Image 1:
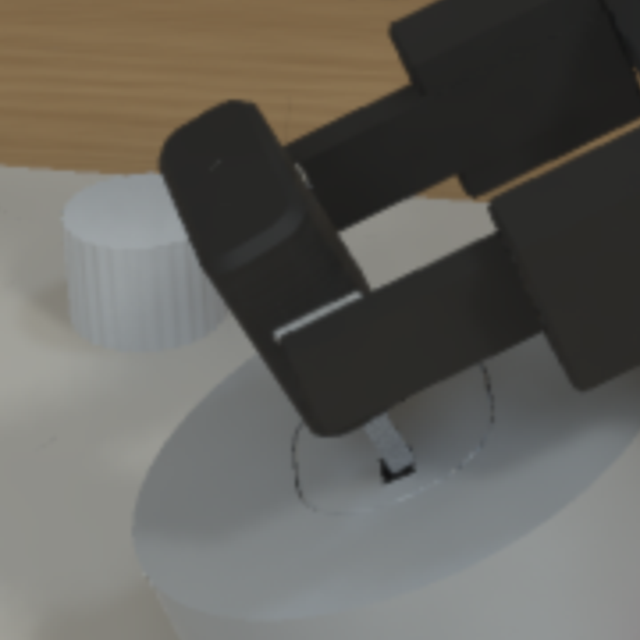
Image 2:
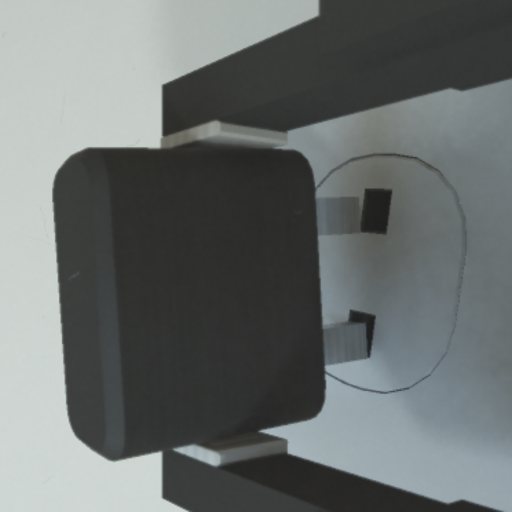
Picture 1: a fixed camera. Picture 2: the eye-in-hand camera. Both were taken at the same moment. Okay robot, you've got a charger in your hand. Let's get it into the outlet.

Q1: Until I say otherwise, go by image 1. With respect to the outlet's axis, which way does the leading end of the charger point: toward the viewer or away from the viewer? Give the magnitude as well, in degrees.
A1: Away, 4 degrees

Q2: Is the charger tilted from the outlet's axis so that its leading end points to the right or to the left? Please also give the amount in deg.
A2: Right, 6 degrees

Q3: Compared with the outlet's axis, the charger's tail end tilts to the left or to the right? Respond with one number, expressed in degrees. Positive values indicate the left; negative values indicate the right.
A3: 6

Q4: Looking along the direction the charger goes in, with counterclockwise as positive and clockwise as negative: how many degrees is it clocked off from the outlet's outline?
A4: 8°

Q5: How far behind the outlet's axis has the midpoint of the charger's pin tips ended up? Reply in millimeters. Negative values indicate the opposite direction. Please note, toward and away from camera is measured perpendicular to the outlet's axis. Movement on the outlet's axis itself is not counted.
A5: -0.8

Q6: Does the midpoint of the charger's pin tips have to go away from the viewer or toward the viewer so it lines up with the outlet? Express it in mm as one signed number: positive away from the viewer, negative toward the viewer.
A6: 0.8
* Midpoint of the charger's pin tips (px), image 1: (384, 423)
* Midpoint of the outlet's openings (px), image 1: (391, 429)
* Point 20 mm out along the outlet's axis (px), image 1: (343, 330)
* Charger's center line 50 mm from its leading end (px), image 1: (235, 193)
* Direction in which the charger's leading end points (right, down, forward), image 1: [0.49, 0.67, 0.55]
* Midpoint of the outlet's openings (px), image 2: (367, 273)
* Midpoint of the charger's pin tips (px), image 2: (356, 277)
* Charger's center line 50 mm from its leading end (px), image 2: (100, 303)
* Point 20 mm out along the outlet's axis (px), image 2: (287, 272)
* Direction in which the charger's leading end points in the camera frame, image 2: [0.91, -0.07, 0.41]
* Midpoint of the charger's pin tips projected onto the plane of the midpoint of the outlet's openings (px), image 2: (364, 277)
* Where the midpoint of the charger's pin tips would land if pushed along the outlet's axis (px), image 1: (389, 434)
